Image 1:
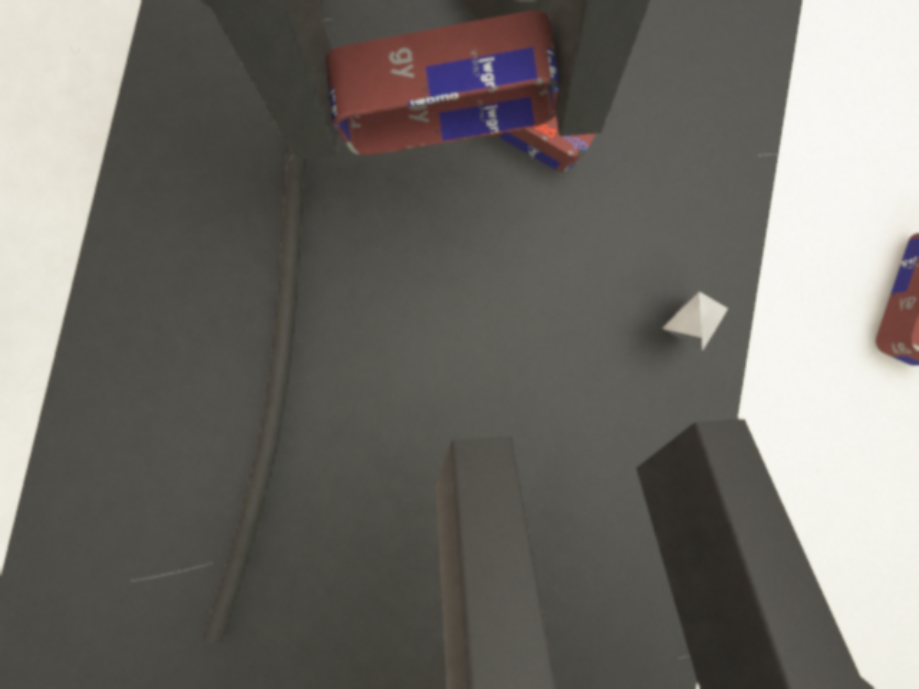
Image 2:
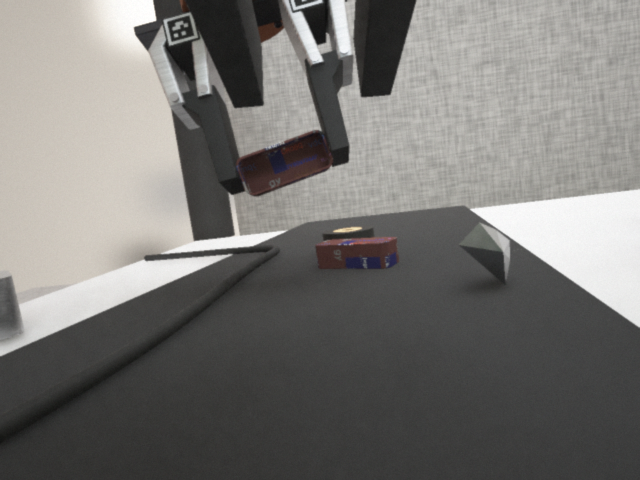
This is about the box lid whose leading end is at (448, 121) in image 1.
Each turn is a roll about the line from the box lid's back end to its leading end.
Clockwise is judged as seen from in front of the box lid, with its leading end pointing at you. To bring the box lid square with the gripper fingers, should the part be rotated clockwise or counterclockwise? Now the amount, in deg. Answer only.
5° clockwise
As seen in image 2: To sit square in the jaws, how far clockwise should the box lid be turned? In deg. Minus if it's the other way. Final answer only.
+5
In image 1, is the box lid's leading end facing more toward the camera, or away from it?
toward
